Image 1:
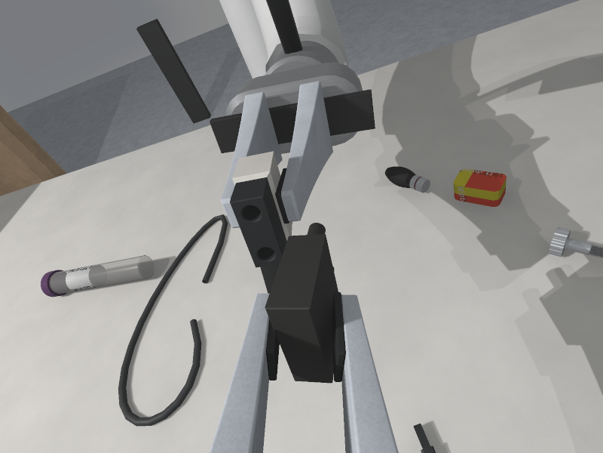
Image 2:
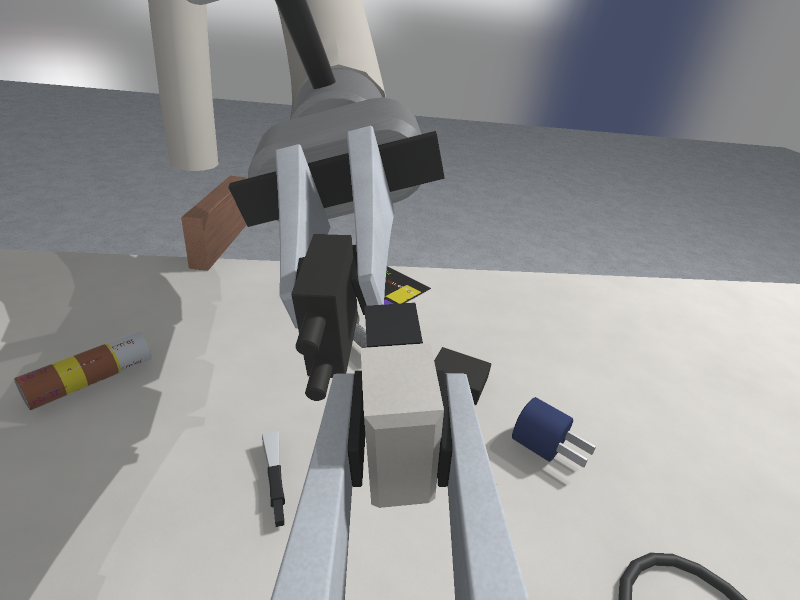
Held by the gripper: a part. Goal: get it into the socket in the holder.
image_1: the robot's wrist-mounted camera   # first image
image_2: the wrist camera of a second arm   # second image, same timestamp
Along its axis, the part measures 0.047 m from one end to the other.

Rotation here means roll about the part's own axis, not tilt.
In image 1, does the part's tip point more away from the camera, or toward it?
Away

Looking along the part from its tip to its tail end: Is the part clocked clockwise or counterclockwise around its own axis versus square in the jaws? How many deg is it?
Clockwise, 12.6 degrees

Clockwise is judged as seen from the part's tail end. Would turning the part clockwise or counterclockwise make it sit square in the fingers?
Clockwise

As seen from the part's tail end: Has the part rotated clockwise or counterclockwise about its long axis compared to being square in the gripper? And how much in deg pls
Counterclockwise, 12.6 degrees
